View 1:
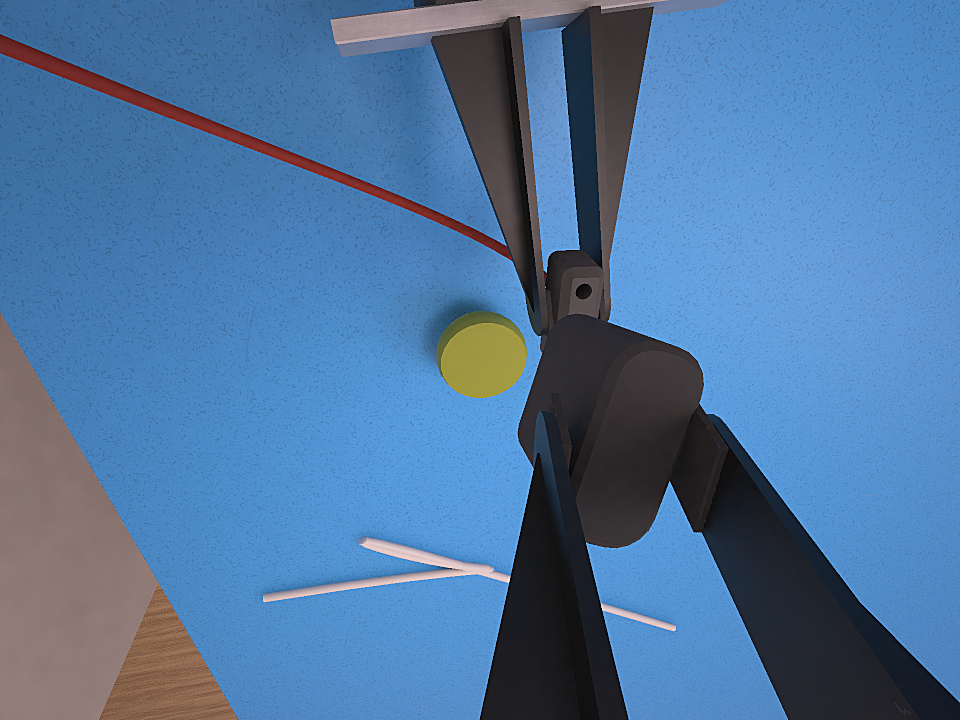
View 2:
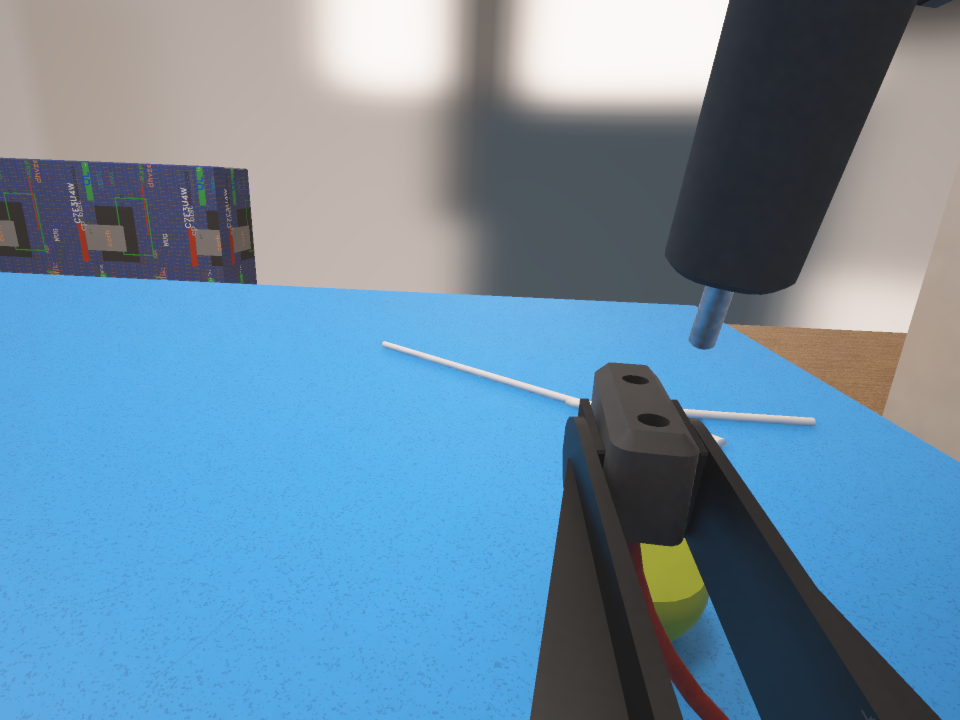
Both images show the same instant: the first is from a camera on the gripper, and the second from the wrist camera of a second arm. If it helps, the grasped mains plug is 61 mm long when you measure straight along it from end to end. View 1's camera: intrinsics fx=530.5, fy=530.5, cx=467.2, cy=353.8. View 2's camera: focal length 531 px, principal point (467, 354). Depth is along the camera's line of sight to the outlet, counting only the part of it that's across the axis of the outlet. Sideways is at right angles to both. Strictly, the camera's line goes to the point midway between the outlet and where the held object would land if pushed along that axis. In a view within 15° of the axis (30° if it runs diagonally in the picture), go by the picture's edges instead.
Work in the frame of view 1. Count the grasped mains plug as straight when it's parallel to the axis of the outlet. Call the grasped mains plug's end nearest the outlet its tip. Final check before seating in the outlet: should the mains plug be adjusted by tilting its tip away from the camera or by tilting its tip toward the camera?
It should be adjusted by tilting its tip 17° toward the camera.

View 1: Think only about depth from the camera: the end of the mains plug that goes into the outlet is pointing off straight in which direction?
Away from the camera

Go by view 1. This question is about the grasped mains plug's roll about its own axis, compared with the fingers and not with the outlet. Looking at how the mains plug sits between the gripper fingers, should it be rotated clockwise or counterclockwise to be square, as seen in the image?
Counterclockwise

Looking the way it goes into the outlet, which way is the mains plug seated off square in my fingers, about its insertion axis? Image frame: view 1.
Clockwise

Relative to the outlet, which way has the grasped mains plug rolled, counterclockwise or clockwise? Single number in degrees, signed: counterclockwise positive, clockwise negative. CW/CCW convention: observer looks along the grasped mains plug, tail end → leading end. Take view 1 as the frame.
-18

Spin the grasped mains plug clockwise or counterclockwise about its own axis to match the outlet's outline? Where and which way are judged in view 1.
Counterclockwise

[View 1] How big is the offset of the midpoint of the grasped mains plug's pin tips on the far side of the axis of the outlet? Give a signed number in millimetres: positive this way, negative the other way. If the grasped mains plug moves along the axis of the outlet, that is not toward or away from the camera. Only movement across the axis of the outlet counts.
3.1

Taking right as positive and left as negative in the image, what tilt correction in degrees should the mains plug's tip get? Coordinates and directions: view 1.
8°

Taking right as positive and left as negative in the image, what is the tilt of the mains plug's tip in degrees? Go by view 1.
-8°

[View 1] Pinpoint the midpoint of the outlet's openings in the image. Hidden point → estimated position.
(580, 320)

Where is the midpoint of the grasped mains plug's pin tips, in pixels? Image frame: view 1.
(550, 375)

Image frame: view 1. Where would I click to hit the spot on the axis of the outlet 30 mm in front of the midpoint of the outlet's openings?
(617, 370)

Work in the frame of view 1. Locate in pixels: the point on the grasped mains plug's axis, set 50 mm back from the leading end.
(612, 430)

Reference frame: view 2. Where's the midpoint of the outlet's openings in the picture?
(643, 397)

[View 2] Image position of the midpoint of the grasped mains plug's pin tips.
(708, 318)

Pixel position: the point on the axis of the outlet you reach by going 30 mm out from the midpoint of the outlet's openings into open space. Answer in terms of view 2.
(668, 223)

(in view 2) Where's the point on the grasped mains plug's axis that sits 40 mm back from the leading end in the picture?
(788, 79)

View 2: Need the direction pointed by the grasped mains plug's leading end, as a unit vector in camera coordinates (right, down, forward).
[-0.02, 0.81, 0.59]

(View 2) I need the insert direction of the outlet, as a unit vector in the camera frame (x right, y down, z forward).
[-0.03, 0.95, 0.30]

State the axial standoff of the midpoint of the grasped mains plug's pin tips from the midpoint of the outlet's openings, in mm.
12.5 mm

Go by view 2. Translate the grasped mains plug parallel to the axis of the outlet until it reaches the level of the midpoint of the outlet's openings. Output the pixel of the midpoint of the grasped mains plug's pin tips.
(697, 381)

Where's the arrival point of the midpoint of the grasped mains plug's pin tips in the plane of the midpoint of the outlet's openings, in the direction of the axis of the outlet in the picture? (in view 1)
(539, 354)

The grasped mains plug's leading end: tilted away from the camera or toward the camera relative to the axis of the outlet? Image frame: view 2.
Away

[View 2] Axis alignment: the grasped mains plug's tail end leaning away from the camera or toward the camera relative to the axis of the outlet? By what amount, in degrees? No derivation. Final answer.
Toward, 17°

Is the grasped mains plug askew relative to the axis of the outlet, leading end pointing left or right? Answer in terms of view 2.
Left
